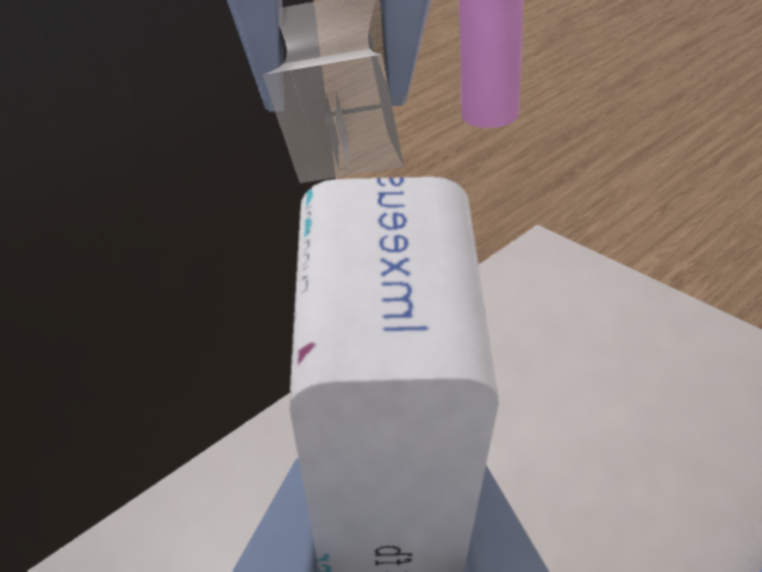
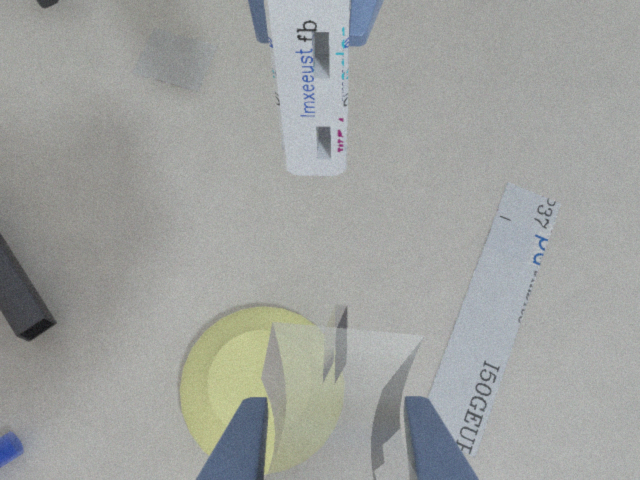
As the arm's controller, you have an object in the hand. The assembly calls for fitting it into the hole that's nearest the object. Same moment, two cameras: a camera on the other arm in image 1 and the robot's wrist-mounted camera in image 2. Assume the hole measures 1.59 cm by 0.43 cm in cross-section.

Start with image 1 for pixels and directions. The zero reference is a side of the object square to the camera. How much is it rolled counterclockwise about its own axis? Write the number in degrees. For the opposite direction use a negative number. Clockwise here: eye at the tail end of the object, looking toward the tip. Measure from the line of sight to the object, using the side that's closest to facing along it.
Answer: -13
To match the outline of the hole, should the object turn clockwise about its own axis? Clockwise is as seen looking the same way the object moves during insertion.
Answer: No
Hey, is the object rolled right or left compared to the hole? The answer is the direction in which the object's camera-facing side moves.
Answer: Left
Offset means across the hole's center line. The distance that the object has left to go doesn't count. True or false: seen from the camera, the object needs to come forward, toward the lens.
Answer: True
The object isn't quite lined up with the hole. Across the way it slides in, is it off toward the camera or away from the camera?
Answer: away
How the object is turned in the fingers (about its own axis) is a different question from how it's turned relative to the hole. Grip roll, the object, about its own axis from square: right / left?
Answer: Left
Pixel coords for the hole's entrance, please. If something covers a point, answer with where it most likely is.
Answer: [366, 403]
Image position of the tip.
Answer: [337, 147]
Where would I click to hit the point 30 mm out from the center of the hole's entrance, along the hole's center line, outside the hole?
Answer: [364, 269]
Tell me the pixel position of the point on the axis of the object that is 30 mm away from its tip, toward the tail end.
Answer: [338, 72]
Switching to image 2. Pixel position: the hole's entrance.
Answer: [321, 56]
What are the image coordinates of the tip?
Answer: [335, 317]
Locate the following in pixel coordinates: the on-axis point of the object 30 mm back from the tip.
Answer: [331, 470]
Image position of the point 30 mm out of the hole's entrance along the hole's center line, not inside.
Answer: [316, 149]
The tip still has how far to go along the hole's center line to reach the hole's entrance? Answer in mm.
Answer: 70.7 mm
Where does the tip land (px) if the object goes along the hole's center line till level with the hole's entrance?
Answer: [343, 65]
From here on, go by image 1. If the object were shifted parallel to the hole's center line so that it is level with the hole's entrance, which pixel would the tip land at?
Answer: [333, 413]
